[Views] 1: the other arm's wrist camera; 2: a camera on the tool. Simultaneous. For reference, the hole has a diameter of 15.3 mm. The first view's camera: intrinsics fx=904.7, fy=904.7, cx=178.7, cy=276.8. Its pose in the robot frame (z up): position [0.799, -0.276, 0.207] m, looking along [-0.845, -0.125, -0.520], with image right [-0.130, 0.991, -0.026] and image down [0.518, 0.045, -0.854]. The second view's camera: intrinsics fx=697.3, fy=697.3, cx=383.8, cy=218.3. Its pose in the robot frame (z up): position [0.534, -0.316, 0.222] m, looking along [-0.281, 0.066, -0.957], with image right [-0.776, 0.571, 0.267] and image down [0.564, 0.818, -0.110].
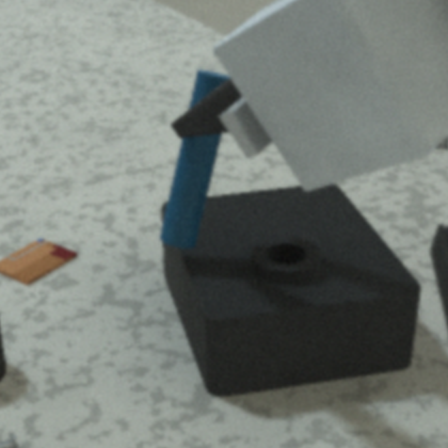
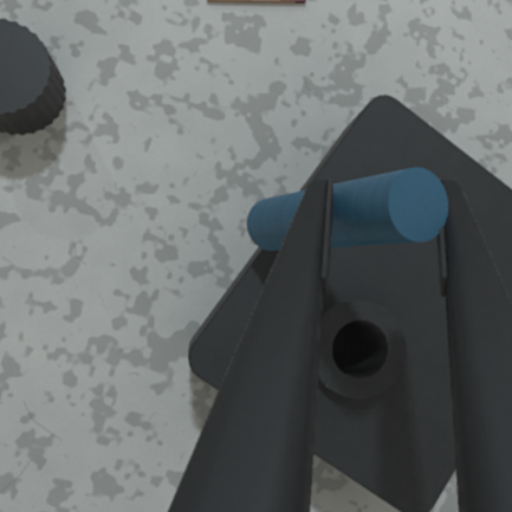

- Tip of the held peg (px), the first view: x=177, y=242
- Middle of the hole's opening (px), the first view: x=286, y=253
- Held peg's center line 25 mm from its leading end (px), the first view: x=192, y=177
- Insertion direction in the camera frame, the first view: [0.03, 0.85, 0.52]
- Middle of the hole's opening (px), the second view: x=360, y=349
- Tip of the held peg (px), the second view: x=271, y=224
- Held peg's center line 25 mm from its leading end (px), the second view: x=318, y=218
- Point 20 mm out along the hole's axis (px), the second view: x=379, y=354
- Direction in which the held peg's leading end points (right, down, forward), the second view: [-0.56, 0.06, 0.82]
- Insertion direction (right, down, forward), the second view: [-0.27, 0.11, 0.96]
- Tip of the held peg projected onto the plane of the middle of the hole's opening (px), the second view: x=270, y=225
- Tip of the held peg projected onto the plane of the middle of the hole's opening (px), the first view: x=177, y=249
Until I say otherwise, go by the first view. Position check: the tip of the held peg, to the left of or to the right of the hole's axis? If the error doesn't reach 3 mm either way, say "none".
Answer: Left
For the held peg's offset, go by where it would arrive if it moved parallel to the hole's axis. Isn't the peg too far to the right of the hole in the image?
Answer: No
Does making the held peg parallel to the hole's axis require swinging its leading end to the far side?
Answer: Yes
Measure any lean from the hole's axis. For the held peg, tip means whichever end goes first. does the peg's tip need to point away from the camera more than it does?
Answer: yes
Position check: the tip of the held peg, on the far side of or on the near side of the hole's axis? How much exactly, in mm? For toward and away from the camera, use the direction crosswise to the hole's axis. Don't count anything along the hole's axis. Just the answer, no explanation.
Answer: 3 mm to the far side
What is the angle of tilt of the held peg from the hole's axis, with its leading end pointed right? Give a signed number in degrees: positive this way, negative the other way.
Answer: -13
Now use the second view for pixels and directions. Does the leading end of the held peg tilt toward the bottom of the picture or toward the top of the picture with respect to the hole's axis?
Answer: Up
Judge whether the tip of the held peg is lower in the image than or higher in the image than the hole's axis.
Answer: Higher
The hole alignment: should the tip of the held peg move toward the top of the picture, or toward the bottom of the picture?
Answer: Down
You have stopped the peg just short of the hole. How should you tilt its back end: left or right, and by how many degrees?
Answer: Left, 19°
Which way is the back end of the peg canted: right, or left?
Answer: It's canted right.
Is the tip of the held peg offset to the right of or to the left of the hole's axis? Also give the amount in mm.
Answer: 24 mm left
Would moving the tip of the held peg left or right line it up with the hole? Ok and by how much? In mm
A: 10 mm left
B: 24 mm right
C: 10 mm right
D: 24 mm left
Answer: B
